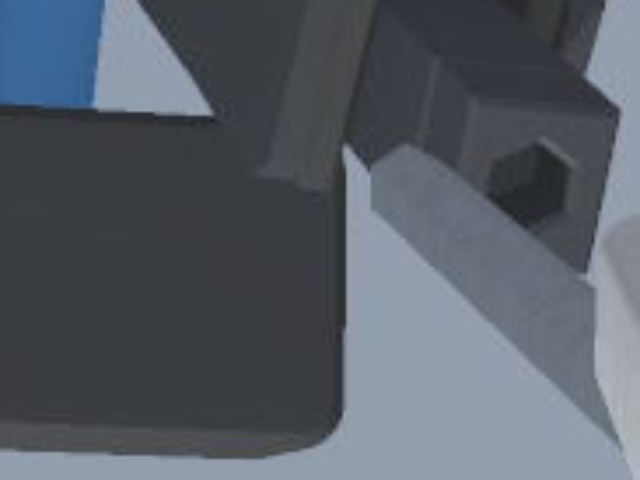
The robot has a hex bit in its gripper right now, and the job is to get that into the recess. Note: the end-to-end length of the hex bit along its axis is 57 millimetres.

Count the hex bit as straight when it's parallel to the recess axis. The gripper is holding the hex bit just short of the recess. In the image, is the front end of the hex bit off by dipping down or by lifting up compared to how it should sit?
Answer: down
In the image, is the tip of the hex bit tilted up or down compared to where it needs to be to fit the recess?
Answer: down
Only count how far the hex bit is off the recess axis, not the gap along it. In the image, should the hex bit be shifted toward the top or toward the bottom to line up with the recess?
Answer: Toward the bottom
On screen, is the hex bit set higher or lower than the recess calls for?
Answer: higher
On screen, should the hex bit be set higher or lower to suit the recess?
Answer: lower
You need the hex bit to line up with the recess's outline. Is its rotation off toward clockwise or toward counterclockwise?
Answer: It's off toward counterclockwise.
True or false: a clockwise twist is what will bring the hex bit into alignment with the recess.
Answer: True
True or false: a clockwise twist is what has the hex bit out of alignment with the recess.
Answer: False
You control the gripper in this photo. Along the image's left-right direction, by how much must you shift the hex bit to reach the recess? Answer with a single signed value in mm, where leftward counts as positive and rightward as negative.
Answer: -8.1 mm
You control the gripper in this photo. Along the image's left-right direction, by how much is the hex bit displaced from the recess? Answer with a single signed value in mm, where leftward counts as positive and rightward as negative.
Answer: +8.1 mm
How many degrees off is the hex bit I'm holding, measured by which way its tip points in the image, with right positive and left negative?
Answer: 2°
